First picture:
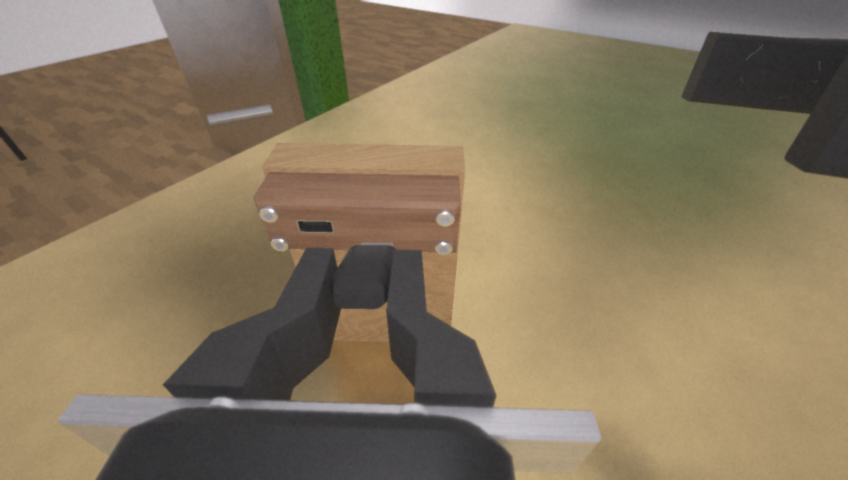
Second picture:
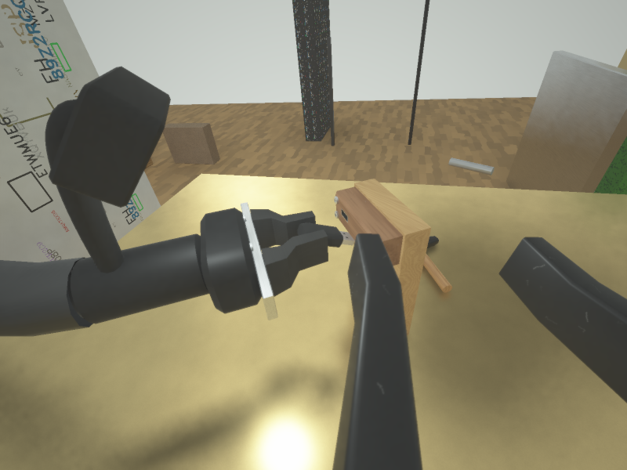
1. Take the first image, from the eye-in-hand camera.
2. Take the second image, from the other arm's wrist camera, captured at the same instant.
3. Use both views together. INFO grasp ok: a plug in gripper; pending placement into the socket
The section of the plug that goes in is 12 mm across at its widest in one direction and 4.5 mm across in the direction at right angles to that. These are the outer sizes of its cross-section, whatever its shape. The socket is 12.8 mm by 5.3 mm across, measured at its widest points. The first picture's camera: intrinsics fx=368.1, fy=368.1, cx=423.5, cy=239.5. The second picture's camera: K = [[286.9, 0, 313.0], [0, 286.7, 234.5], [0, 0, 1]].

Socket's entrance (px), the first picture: (315, 226)
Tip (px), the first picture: (377, 248)
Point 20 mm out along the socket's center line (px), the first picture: (301, 264)
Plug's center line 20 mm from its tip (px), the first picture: (370, 266)
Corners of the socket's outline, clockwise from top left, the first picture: (297, 221), (331, 221), (333, 232), (300, 231)
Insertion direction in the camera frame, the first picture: [0.03, -0.68, 0.73]
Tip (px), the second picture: (350, 238)
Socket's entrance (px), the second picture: (344, 215)
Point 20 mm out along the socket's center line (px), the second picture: (321, 221)
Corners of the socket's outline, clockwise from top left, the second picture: (341, 208), (347, 216), (347, 222), (341, 214)
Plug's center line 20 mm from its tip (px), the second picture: (328, 235)
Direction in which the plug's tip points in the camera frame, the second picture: [0.88, 0.11, 0.47]
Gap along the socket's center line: 5.2 mm
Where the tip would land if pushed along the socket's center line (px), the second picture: (356, 237)
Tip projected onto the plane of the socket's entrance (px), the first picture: (379, 238)
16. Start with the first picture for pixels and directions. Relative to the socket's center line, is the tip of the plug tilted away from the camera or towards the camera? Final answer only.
Away
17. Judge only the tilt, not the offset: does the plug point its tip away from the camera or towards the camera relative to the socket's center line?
Away
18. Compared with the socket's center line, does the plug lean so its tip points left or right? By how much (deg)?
7° right
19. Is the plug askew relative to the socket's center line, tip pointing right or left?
Right
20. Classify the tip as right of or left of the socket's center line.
Right
